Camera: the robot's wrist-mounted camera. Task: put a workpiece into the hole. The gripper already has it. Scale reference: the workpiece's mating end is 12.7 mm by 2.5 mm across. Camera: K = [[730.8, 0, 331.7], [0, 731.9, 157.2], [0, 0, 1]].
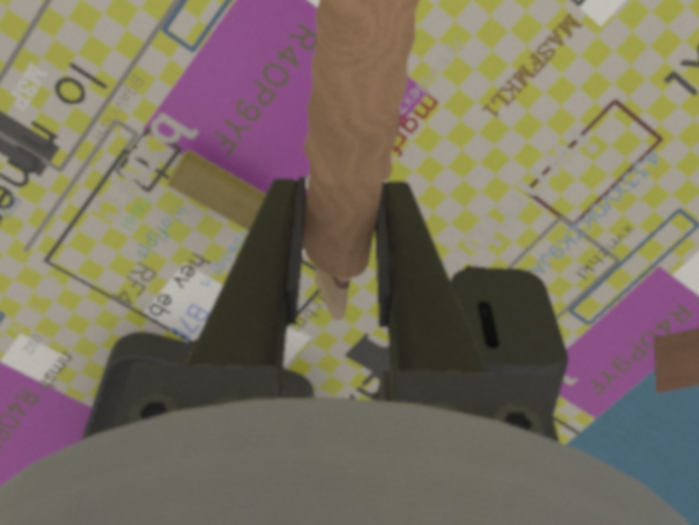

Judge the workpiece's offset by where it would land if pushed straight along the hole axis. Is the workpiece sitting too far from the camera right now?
No
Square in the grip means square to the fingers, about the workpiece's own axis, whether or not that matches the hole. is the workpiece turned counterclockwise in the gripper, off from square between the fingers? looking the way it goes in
yes
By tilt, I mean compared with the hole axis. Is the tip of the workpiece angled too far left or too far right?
Too far left
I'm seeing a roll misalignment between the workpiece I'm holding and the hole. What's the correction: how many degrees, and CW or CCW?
21° CW
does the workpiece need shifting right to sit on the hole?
yes
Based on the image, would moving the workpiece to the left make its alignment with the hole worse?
Yes
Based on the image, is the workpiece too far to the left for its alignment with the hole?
Yes
